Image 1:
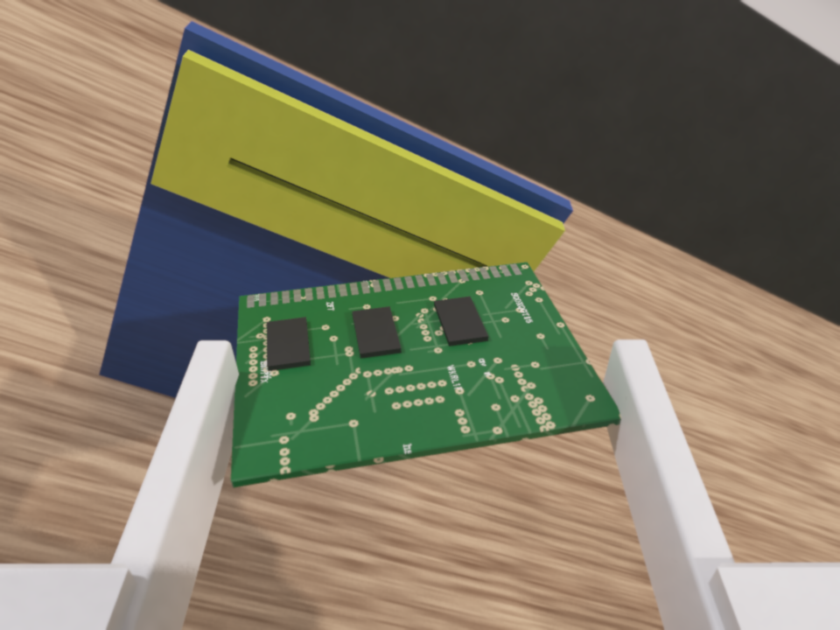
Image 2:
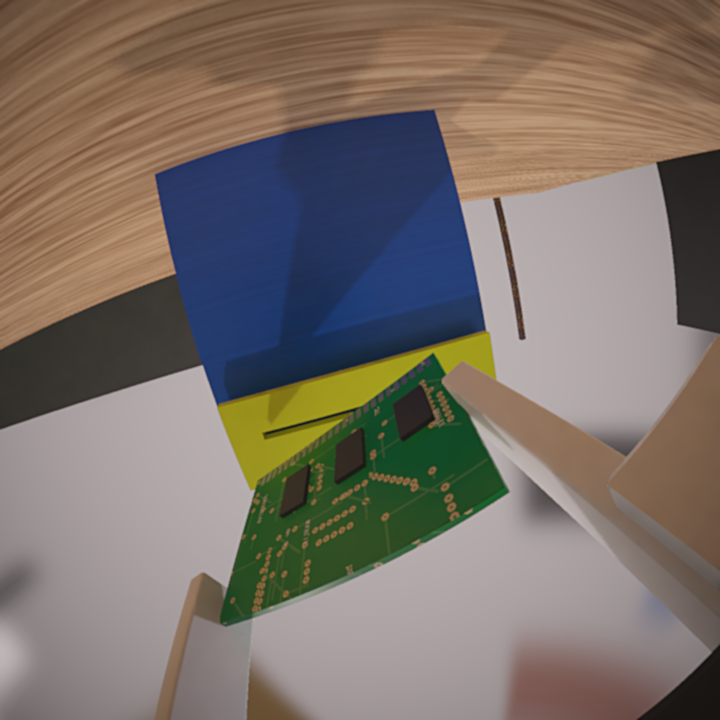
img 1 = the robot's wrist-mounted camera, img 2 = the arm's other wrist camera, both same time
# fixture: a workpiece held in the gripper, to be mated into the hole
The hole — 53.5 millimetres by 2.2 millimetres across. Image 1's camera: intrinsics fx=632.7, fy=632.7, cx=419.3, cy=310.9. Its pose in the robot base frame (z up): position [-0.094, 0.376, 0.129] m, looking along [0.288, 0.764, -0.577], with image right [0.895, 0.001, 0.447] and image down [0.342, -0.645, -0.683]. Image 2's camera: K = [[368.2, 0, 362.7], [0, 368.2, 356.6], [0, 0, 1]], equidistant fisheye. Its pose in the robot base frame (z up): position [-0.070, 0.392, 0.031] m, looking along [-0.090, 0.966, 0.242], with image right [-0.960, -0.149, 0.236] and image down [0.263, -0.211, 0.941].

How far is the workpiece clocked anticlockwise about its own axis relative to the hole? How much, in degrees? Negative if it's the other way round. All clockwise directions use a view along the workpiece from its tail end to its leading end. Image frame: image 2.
26.8

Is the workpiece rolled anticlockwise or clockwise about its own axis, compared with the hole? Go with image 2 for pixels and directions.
anticlockwise

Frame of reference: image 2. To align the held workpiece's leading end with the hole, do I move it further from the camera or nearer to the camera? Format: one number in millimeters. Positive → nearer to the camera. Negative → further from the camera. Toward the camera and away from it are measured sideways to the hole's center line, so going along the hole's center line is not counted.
-3.0

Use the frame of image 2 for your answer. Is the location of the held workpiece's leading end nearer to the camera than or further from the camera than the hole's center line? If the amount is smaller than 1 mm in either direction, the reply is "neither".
nearer

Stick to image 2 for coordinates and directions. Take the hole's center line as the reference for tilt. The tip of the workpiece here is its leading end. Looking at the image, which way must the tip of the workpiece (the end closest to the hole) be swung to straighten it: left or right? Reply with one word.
left

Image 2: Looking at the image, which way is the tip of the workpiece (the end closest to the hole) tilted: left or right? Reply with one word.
right

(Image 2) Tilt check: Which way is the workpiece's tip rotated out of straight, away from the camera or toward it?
The tip is rotated 7.6° toward the camera.

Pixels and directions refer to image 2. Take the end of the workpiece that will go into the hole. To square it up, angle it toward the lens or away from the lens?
Away from the lens

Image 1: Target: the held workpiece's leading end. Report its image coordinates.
(388, 281)

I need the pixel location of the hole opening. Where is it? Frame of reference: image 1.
(364, 219)

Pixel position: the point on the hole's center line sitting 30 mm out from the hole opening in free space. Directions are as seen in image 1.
(351, 321)

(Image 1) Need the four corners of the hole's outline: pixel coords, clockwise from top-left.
(230, 157), (487, 265), (481, 272), (227, 167)

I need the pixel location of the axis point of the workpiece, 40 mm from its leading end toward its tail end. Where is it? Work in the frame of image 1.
(435, 447)

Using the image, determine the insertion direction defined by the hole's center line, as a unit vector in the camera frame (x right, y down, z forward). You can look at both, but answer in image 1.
[0.00, -0.65, 0.76]

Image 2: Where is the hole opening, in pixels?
(362, 409)

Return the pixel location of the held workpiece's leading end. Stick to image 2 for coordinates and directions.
(338, 426)

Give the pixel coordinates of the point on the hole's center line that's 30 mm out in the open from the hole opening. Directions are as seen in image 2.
(386, 465)

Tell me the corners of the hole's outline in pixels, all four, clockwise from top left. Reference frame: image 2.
(262, 432), (456, 377), (458, 385), (265, 439)

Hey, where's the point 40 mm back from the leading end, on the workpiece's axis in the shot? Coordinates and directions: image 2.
(332, 580)

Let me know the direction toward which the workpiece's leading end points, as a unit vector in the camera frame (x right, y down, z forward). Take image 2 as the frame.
[-0.03, -0.38, 0.93]

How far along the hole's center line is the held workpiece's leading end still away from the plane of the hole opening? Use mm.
12.6 mm

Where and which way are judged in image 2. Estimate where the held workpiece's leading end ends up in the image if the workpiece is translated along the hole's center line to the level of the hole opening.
(334, 407)

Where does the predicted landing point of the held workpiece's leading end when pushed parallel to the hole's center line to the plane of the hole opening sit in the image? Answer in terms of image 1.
(390, 242)
